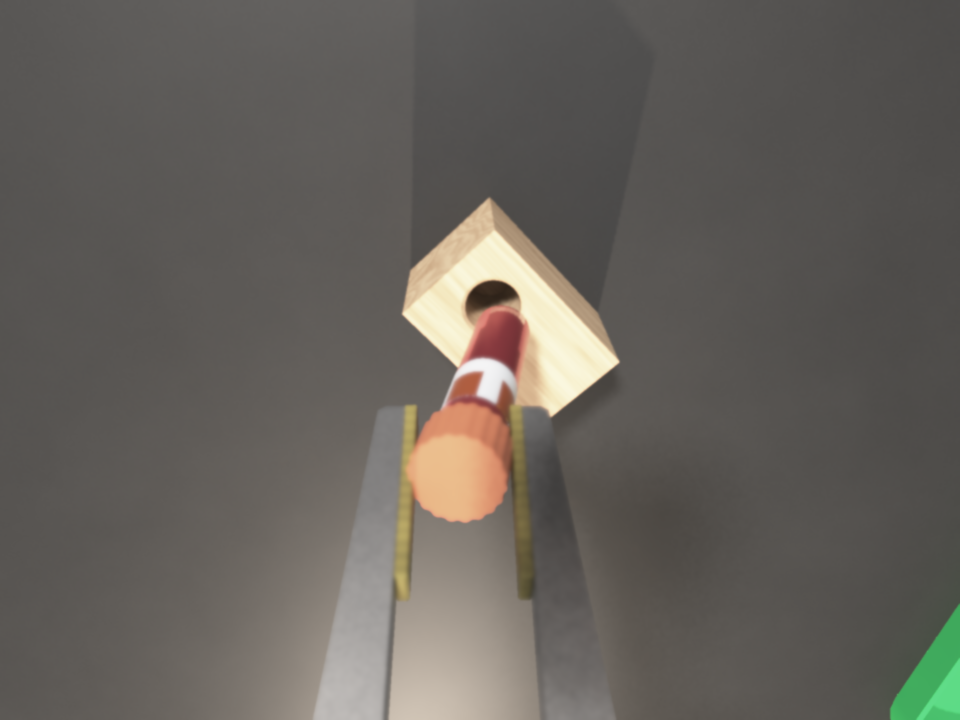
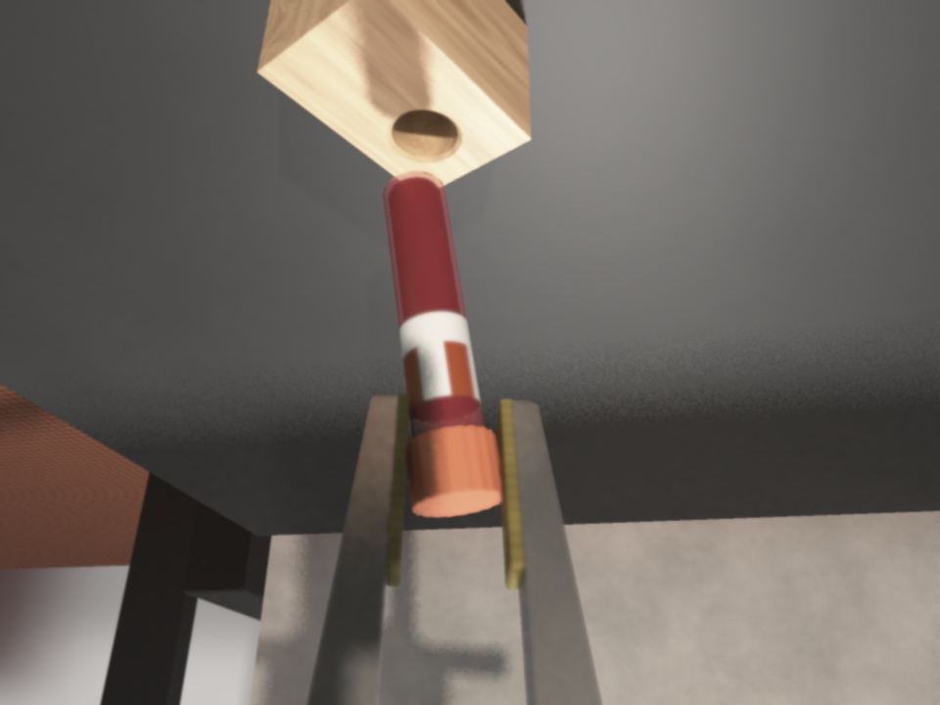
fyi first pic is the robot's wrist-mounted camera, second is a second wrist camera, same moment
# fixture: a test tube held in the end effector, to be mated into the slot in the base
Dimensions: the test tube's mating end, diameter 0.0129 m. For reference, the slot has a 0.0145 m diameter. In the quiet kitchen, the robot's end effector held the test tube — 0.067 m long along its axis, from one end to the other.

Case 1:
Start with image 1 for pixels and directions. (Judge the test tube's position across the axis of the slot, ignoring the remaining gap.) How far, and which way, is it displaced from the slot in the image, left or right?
2 mm right
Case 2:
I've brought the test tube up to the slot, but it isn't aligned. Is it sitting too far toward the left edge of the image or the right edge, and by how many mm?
The right edge, 2 mm
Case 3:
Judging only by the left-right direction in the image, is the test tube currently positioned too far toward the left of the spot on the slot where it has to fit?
No
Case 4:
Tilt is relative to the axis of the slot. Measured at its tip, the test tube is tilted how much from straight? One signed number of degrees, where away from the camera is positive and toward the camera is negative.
+2°
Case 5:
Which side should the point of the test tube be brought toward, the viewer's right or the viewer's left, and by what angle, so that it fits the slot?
The viewer's left, 9°
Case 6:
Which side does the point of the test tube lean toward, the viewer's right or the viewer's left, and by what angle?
The viewer's right, 9°
